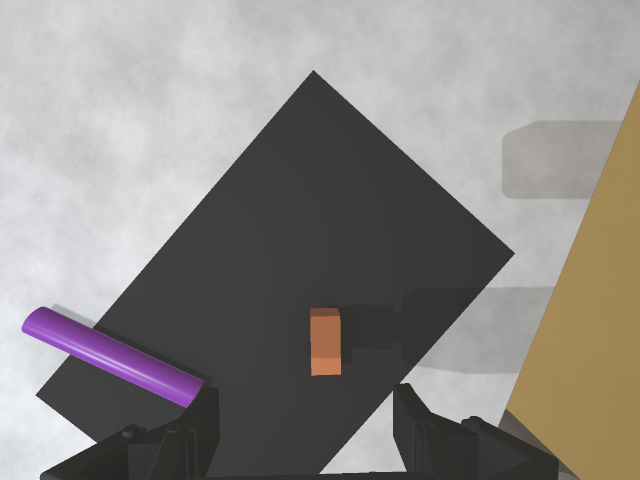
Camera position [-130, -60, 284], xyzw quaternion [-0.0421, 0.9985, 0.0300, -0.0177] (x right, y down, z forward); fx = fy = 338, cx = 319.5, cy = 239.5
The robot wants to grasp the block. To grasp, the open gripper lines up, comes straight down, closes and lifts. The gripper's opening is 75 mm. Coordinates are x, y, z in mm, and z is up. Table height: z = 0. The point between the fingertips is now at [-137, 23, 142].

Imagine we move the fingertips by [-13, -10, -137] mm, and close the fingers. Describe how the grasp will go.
It's held firmly, and lifts cleanly.

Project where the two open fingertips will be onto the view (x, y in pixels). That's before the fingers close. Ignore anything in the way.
[279, 309] and [368, 307]

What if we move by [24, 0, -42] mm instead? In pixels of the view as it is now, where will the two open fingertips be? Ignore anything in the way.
[195, 368] and [331, 365]

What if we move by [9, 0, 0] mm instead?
[198, 412] and [372, 408]

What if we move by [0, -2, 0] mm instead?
[219, 410] and [393, 406]

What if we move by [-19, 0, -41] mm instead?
[272, 373] and [407, 370]
